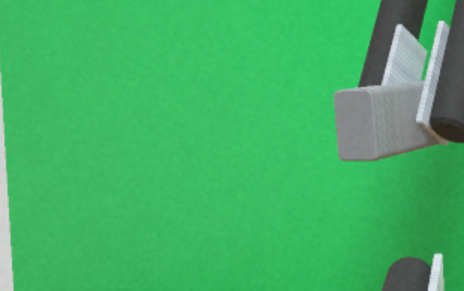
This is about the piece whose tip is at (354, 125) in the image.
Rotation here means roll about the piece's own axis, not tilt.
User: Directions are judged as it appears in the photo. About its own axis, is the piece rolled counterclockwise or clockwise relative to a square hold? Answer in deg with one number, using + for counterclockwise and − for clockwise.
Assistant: 0
